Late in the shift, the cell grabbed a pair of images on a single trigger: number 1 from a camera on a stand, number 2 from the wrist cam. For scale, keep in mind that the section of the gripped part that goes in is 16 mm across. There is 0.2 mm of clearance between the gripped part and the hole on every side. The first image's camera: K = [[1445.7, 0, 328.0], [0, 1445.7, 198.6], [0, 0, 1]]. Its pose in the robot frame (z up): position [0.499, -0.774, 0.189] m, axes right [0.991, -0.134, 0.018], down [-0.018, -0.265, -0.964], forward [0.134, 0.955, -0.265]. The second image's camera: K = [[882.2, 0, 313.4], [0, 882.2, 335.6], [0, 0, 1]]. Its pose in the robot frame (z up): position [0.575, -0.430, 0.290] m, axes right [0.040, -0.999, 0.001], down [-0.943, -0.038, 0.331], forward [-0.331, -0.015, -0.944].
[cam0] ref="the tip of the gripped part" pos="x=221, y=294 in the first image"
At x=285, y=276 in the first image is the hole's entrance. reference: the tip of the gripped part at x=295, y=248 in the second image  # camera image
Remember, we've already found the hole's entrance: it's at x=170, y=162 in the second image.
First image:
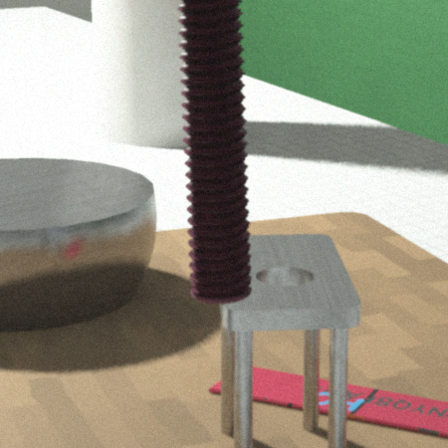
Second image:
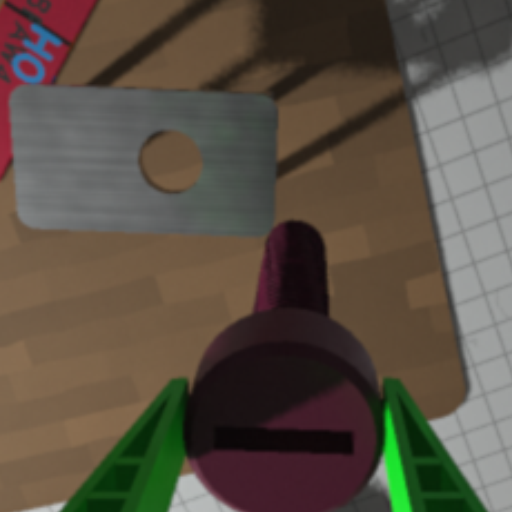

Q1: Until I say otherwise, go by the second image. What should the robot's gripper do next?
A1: Swing the gripped part's back end 2 deg toward the top of the picture, pivoting on its tip. Move the gripped part 32 mm to the left and 21 mm toward the top of the picture. Then guide it straight in.
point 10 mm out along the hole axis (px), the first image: x=285, y=241
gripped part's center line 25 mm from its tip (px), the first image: x=217, y=199
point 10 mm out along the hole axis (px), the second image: x=164, y=168
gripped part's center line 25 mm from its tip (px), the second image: x=293, y=278
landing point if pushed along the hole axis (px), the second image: x=295, y=242
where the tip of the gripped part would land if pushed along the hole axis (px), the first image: x=221, y=319
